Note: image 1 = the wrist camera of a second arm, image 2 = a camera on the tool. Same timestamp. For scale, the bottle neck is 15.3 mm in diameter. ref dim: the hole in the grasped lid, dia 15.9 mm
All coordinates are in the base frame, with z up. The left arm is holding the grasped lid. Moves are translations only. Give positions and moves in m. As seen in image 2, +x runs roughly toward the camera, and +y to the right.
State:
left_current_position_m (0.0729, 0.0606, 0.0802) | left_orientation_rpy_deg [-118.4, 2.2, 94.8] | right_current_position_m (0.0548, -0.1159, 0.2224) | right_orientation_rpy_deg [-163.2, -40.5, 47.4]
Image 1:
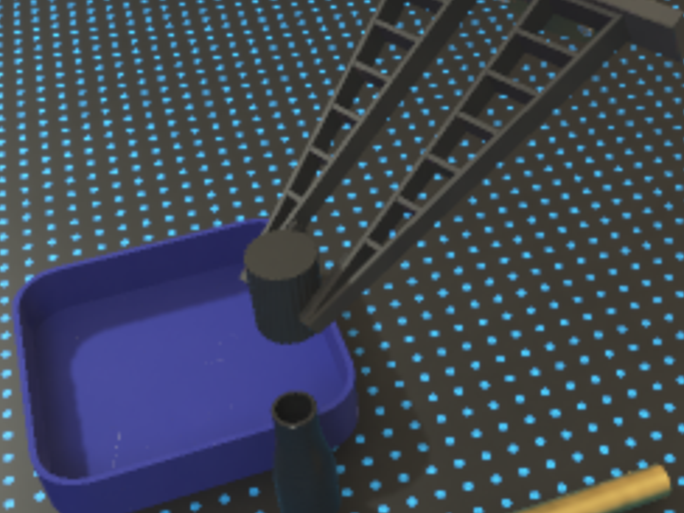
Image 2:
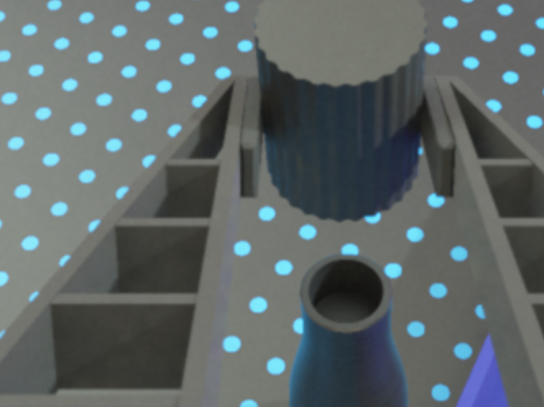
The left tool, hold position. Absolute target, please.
(0.0729, 0.0606, 0.0802)
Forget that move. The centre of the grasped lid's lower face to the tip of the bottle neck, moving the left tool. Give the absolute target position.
(0.0687, 0.0603, 0.0399)
